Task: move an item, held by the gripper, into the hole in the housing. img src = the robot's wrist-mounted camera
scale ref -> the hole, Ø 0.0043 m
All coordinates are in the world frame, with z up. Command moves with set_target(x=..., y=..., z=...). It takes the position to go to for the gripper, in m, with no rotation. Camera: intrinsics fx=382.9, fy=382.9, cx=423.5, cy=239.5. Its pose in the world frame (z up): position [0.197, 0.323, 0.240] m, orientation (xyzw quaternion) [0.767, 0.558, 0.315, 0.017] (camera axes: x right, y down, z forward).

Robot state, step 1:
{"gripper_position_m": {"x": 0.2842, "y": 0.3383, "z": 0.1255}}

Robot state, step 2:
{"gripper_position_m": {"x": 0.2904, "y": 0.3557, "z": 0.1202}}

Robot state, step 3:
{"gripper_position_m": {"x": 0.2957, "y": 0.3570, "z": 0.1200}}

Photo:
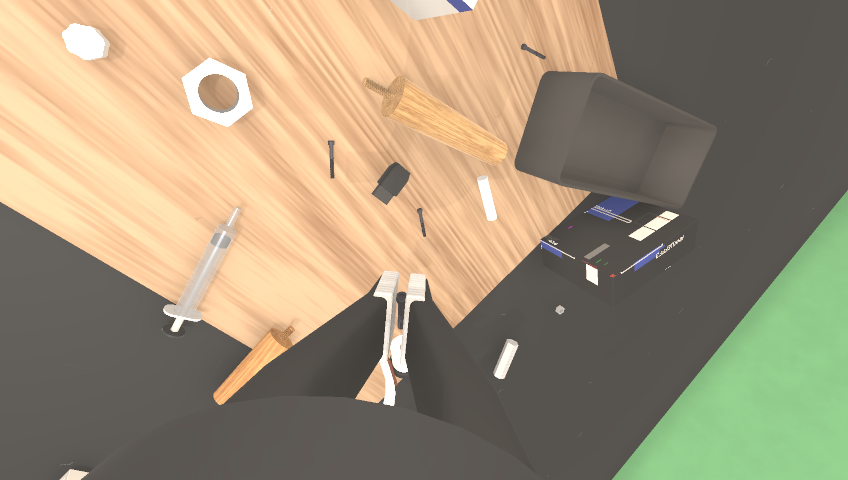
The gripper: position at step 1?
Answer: {"x": 0.2842, "y": 0.3383, "z": 0.1255}
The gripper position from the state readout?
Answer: {"x": 0.2957, "y": 0.3570, "z": 0.1200}
